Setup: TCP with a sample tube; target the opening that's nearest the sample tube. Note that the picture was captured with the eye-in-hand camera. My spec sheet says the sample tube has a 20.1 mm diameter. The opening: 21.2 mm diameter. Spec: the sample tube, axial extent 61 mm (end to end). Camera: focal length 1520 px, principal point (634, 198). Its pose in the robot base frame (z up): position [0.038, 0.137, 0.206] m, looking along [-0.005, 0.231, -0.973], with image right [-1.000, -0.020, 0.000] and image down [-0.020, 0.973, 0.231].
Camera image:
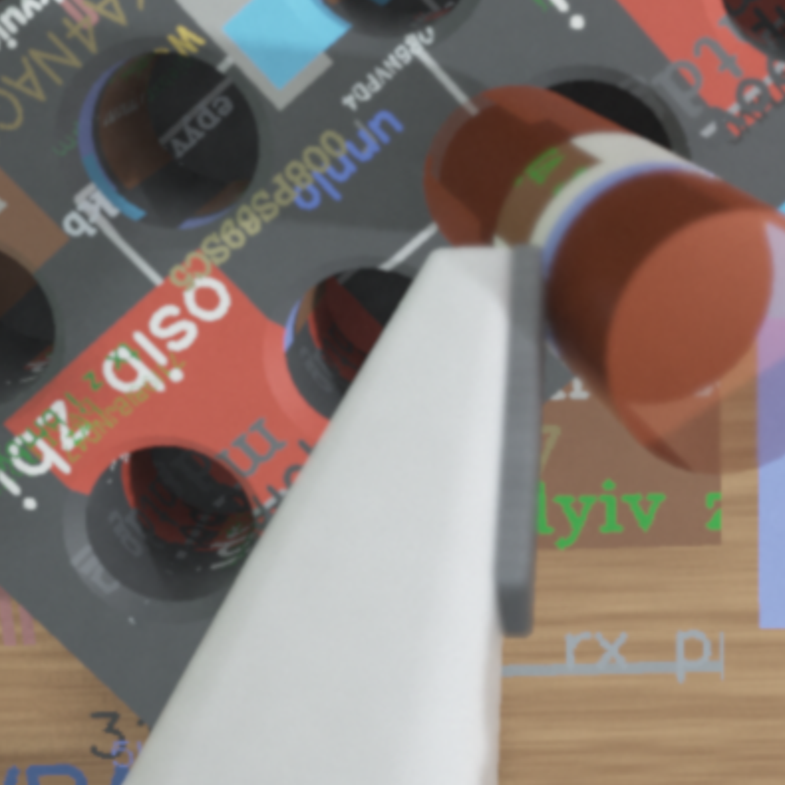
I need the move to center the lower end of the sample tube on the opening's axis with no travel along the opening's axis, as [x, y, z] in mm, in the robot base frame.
[-7.6, 1.8, 0.0]
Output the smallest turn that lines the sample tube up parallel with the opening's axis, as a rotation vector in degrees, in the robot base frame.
[0, 20, 0]
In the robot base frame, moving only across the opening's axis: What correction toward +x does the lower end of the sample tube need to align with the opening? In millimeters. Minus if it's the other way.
-8
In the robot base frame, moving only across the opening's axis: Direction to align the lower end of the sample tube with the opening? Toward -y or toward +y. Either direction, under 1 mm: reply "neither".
+y
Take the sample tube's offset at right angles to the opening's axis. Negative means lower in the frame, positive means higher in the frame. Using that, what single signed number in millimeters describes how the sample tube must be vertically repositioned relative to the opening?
-2 mm
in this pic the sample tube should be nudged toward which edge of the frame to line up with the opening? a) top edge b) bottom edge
b
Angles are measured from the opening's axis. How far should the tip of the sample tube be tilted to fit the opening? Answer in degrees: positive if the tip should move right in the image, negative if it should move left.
+19.9°
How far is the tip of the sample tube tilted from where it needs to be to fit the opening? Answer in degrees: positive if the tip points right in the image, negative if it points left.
-19.9°
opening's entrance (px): (583, 172)
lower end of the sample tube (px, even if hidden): (511, 174)
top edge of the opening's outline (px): (583, 82)
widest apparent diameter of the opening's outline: 182 px
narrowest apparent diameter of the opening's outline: 177 px
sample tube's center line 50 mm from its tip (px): (679, 301)
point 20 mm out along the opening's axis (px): (577, 213)
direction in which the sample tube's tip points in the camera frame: [-0.34, -0.22, 0.91]
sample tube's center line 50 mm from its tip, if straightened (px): (461, 313)
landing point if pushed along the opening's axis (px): (518, 156)
